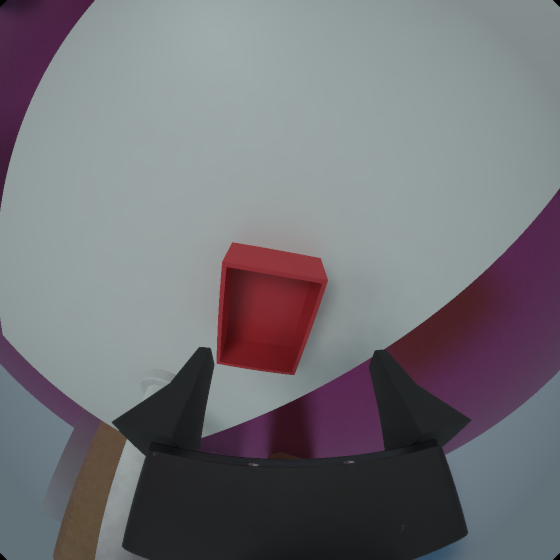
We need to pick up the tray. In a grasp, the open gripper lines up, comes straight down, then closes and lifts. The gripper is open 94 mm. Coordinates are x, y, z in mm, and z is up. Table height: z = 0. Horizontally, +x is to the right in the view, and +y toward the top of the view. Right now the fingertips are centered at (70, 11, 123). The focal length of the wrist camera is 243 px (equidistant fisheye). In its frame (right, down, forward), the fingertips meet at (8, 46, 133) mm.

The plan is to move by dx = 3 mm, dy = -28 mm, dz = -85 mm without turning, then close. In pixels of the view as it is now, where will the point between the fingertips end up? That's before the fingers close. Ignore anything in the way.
(292, 310)

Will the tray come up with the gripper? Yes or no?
Yes

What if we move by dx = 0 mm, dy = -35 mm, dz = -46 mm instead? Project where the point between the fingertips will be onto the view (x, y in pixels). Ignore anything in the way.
(290, 347)

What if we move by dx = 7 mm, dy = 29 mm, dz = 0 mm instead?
(309, 320)

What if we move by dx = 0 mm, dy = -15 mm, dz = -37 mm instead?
(291, 335)

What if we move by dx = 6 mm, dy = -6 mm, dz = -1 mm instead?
(303, 364)

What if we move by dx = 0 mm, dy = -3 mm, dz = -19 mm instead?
(292, 341)

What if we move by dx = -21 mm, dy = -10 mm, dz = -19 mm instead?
(260, 349)

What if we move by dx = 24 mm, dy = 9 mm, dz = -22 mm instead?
(331, 323)

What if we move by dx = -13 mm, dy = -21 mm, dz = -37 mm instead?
(272, 342)
